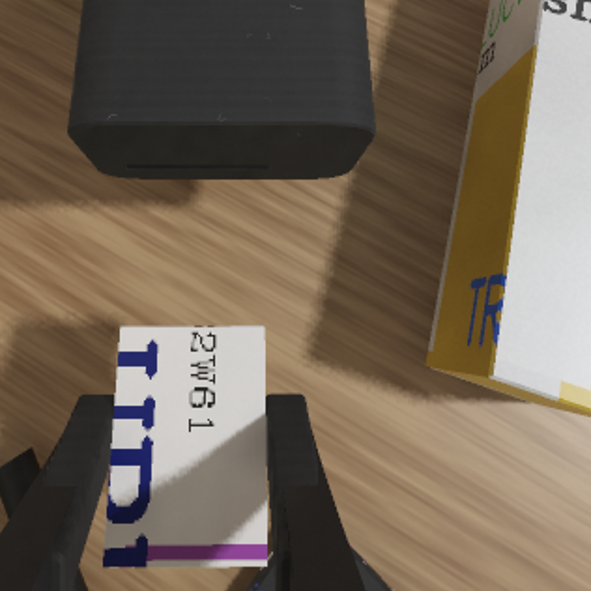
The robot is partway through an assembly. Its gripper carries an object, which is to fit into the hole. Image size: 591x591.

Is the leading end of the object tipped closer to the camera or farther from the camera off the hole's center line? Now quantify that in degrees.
0.0°
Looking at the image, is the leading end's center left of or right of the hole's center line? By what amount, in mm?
0.3 mm right
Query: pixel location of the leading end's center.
[193, 326]
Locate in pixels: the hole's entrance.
[196, 167]
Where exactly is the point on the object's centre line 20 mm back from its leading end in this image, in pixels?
[188, 468]
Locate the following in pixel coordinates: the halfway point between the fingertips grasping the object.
[192, 415]
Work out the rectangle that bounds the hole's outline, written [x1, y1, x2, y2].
[125, 165, 266, 169]
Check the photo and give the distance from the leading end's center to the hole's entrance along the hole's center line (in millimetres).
25.8
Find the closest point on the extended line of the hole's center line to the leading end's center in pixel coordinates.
[191, 325]
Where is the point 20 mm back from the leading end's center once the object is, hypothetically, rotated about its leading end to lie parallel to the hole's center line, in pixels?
[188, 468]
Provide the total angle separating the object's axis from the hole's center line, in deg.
0.0
